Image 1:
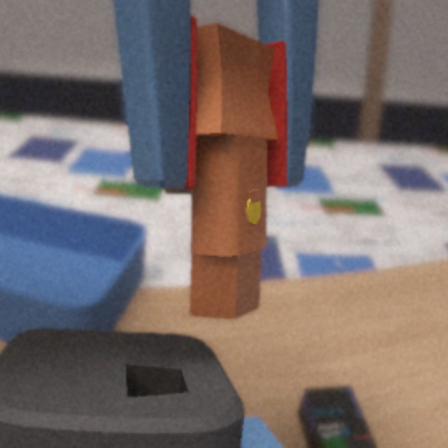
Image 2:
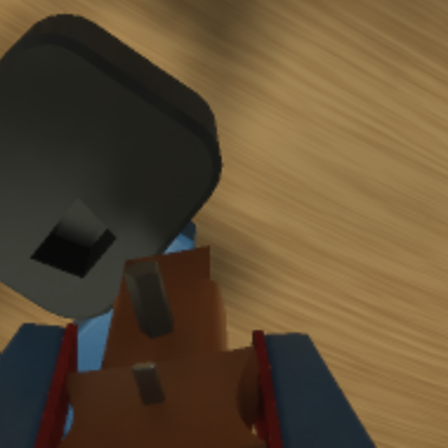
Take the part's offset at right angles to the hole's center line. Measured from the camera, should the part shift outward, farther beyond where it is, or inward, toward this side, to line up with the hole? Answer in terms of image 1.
Inward
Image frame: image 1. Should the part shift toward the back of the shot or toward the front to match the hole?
Toward the front
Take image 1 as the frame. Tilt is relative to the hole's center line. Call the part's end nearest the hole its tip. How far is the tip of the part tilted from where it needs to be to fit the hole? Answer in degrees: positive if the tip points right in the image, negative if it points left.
+2°
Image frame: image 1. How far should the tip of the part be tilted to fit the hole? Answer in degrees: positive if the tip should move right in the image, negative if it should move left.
-2°
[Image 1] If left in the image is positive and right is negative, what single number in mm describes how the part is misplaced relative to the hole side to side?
-9.5 mm
